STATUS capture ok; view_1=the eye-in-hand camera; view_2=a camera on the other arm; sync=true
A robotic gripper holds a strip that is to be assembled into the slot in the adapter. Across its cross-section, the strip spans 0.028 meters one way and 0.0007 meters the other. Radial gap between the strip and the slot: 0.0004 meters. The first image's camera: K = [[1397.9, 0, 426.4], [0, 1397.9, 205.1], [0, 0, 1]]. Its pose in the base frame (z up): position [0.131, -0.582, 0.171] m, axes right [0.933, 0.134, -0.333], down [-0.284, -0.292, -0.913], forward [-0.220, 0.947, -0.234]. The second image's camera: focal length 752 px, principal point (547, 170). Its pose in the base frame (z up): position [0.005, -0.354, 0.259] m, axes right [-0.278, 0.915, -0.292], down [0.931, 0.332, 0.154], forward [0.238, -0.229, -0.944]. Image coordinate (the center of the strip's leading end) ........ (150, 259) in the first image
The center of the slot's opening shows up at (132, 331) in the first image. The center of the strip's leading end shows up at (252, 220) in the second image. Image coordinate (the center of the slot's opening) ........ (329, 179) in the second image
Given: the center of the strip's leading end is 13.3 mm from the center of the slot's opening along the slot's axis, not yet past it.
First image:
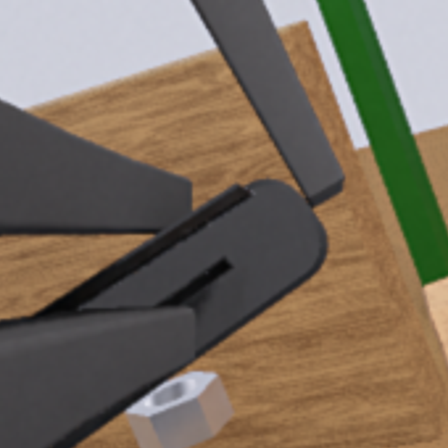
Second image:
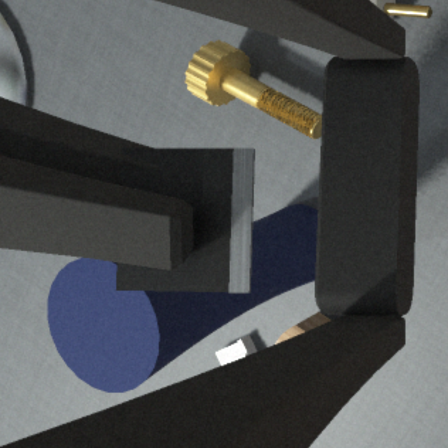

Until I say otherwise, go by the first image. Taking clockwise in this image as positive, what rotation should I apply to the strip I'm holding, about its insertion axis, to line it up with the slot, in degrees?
-2°
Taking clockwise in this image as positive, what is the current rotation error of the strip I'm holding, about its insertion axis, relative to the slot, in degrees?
+2°
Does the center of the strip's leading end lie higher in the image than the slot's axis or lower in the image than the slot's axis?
Higher
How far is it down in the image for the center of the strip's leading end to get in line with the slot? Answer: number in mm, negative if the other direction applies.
9
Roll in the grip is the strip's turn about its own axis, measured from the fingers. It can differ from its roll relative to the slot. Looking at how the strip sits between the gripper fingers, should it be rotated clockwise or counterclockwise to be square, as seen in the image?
Clockwise
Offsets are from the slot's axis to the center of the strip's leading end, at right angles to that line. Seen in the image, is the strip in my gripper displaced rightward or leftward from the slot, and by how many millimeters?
Rightward, 4 mm
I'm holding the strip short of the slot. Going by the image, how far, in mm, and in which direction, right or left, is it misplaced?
4 mm, right
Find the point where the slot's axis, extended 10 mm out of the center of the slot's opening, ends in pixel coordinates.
(119, 336)
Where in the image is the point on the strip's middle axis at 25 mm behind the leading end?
(116, 264)
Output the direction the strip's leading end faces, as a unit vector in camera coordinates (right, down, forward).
[-0.06, 0.02, 1.00]
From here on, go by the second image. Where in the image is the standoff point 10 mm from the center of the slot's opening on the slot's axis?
(281, 179)
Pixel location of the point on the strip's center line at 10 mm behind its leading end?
(202, 219)
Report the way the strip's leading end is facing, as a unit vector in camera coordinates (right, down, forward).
[1.00, 0.01, -0.06]
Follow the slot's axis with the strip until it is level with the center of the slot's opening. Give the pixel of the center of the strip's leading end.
(319, 221)
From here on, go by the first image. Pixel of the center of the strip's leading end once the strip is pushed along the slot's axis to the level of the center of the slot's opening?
(165, 258)
